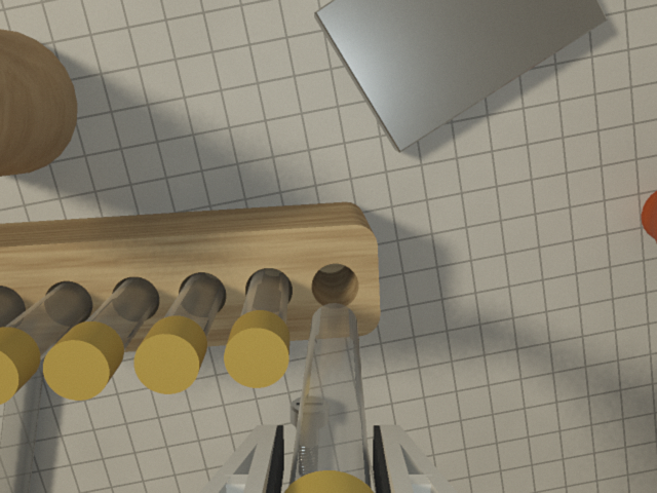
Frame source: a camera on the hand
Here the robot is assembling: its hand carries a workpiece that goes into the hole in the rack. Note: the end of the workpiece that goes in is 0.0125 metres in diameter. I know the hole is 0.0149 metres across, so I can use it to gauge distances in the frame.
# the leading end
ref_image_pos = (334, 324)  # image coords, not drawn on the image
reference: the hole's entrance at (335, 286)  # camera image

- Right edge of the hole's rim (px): (358, 282)
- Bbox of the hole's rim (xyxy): [311, 263, 358, 308]
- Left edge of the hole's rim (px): (311, 289)
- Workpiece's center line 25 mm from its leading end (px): (333, 360)
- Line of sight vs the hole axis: 17 deg
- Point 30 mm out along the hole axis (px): (340, 319)
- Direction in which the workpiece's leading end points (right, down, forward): [0.02, -0.21, 0.98]
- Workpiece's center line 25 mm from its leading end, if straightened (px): (339, 362)
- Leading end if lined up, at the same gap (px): (340, 319)
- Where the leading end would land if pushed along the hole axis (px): (330, 290)

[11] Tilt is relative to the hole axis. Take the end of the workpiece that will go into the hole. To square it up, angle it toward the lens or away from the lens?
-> Toward the lens

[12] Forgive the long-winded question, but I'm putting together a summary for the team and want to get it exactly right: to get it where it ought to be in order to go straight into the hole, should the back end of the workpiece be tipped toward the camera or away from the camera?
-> Away

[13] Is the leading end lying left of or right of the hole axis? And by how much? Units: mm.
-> 1.8 mm left

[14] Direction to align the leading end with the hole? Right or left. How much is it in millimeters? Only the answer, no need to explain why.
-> 1.8 mm right

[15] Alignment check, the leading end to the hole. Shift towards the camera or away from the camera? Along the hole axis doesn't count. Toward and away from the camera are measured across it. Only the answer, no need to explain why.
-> Towards

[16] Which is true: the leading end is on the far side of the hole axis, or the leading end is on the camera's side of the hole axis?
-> Far side

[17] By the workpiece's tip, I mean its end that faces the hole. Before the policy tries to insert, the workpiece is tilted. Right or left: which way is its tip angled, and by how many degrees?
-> Right, 3 degrees
